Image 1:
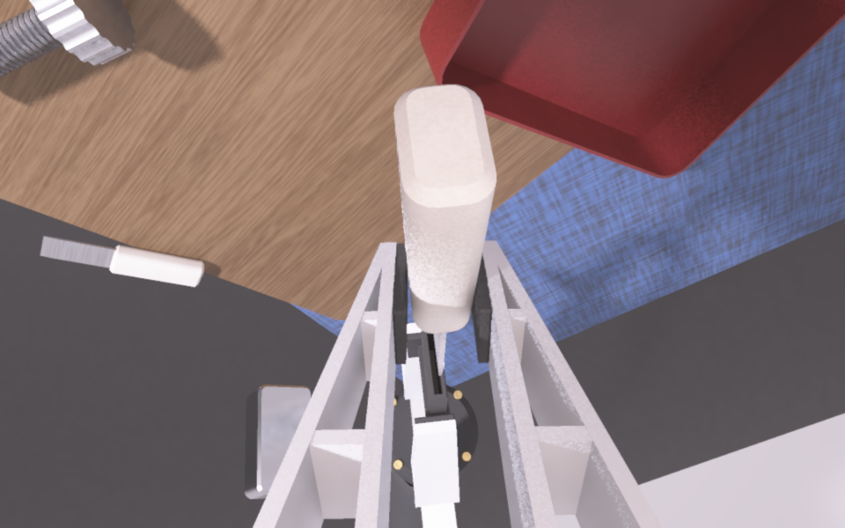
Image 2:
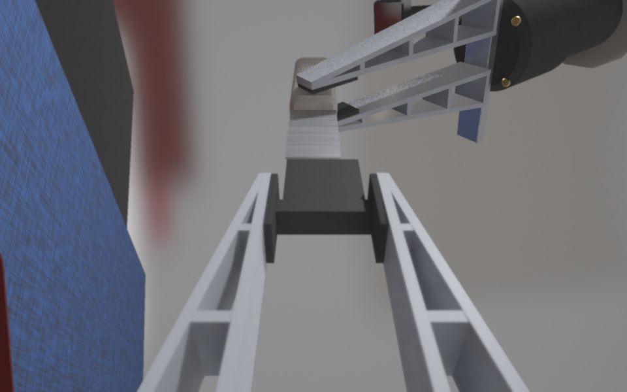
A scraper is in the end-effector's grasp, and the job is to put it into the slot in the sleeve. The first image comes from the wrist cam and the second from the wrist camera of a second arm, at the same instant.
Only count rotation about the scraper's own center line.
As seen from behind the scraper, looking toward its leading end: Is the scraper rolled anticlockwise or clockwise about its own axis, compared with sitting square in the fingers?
anticlockwise
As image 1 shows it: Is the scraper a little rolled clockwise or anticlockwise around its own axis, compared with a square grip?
anticlockwise
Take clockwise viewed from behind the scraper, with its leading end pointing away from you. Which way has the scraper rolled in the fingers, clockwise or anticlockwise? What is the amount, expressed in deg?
anticlockwise, 6°
